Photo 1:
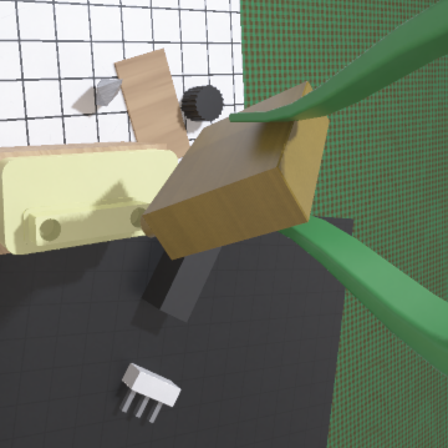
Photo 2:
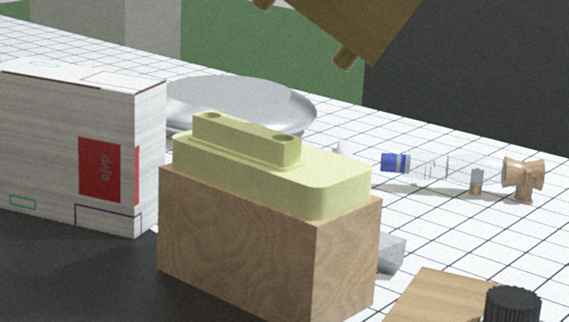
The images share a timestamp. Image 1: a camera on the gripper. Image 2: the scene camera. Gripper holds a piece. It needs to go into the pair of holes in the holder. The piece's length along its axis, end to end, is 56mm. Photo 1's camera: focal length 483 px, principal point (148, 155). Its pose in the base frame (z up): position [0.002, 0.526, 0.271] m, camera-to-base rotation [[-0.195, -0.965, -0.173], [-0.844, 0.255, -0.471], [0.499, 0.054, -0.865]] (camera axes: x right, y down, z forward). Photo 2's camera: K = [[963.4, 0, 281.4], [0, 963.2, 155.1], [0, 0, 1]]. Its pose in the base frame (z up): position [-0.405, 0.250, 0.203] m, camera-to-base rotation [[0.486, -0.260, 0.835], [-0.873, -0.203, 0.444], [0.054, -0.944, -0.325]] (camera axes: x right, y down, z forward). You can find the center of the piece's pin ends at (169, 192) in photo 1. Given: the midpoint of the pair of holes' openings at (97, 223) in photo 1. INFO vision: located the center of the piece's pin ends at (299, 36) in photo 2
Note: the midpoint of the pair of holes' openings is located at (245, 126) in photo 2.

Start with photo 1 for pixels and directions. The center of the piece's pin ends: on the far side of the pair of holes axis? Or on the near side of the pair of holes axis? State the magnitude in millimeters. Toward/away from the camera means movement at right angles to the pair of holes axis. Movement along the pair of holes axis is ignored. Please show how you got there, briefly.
Photo 1: leading end at (169, 192), pair of holes at (97, 223)
Photo 2: leading end at (299, 36), pair of holes at (245, 126)
Let g be the gap along the axis, d the offset away from photo 1's camera, and s the offset downward in photo 1
s ≈ -20.7 mm
In photo 1 it looks 20.5 mm out along the axis: 0.44 g + 0.89 d + 0.1 s = 20.5
In photo 2 it looks 39.1 mm out along the axis: 0.95 g - 0.27 d - 0.13 s = 39.1
Solving: g = 39.9 mm, d = 5.6 mm
Final answer: far side, 5.6 mm
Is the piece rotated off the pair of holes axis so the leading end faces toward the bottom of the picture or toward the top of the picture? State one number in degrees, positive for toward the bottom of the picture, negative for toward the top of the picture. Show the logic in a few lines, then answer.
Leading end at (169, 192)
50 mm back along its center line: (290, 146)
If it were straight, that would be at (261, 213)
The difference has a component of 78.2 px toward the top of the picture
At about 3.24 px/mm, that's 78.2 / 3.24 = 24.1 mm
Its rear end leans asin(24.1 / 50) = 29° that way, so its leading end points toward the bottom of the picture
Final answer: 29
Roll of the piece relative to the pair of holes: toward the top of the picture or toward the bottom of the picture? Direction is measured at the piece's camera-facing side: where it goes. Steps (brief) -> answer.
Across its leading end, its midline runs from (163, 183) to (175, 201)
Matched to the pair of holes, that would run from (166, 182) to (172, 203)
So it's rolled about 30° toward the bottom of the picture
Final answer: down
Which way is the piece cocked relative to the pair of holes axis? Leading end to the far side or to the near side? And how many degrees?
near side, 15 deg
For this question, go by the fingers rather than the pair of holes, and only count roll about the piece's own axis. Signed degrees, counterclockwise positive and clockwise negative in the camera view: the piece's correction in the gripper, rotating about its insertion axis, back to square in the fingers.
-25°
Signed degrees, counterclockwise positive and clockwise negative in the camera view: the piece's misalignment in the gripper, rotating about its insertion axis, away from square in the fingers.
25°
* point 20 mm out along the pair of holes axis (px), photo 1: (117, 232)
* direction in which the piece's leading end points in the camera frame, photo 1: [-0.76, 0.34, 0.56]
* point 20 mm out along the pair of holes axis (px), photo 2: (247, 81)
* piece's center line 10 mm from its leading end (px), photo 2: (312, 17)
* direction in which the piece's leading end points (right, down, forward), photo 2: [-0.58, 0.78, 0.25]
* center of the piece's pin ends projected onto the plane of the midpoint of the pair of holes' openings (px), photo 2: (293, 125)
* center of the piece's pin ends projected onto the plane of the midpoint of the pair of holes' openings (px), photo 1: (121, 182)
